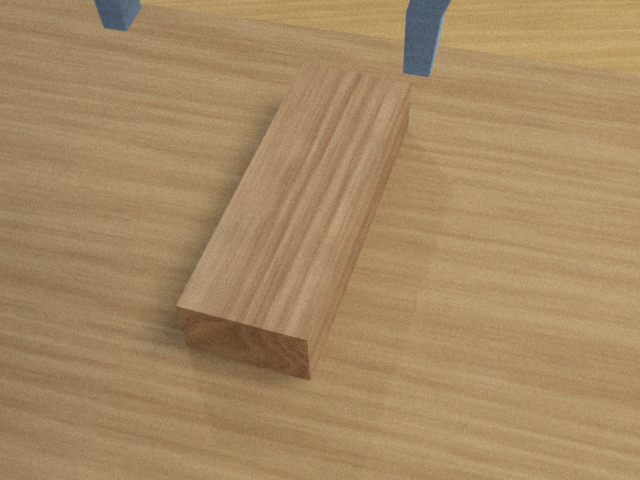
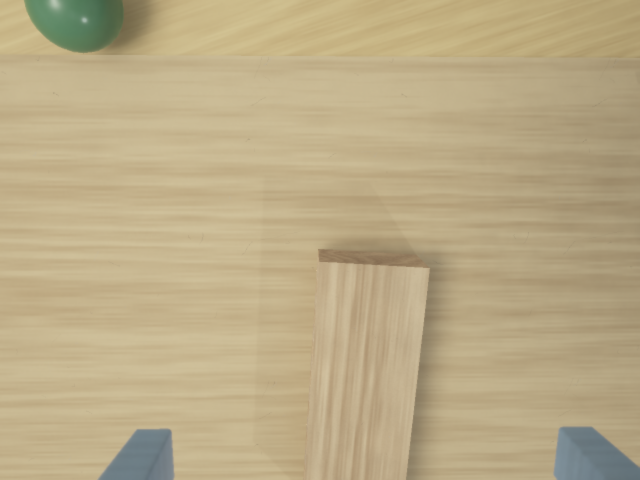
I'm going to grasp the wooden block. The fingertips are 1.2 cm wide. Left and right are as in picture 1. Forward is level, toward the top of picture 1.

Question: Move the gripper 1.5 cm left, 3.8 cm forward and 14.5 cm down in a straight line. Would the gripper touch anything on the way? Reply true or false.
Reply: false
